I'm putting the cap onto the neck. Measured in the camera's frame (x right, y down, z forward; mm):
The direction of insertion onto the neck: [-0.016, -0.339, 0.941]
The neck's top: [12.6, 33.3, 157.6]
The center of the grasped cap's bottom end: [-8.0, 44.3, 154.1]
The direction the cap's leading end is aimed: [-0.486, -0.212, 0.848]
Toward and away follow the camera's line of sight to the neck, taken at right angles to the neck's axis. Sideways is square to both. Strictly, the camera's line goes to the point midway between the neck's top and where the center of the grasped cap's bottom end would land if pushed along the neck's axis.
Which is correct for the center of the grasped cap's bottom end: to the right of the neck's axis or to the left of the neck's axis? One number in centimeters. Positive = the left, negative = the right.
2.12
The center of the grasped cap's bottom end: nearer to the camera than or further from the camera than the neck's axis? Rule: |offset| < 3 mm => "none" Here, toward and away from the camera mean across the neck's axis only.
Further
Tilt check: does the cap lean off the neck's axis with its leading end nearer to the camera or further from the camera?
Further
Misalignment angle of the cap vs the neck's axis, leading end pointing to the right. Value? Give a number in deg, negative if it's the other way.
-28
